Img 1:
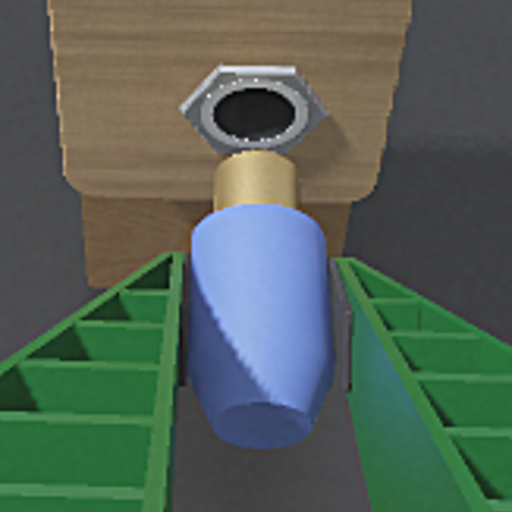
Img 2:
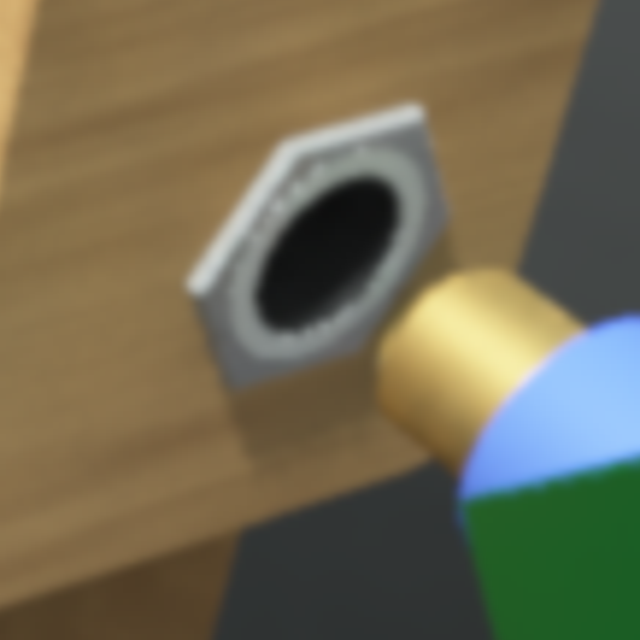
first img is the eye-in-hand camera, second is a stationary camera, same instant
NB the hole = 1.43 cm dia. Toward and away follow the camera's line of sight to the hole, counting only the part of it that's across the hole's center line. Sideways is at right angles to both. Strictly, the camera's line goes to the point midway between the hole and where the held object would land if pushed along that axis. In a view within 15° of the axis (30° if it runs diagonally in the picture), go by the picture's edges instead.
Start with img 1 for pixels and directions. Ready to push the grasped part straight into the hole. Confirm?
Yes. It's lined up and straight, so push it straight in.
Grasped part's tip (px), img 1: (256, 166)
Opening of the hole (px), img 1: (254, 114)
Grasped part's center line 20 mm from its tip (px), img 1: (258, 279)
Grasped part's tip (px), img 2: (431, 333)
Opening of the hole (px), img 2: (328, 255)
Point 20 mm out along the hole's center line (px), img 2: (524, 406)
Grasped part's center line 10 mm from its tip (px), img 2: (531, 411)
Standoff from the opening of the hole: 11 mm
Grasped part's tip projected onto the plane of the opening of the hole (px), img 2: (329, 255)
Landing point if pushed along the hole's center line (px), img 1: (255, 114)
